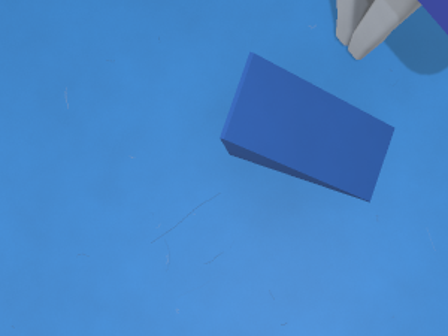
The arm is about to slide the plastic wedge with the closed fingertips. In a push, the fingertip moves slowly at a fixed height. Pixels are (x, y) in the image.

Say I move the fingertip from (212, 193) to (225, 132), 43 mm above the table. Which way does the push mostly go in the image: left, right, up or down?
up

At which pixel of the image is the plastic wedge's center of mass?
(291, 128)

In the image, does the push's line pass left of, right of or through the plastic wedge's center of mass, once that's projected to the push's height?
Left of it

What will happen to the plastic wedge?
It slides, and turns clockwise by about 20° (seen from above).
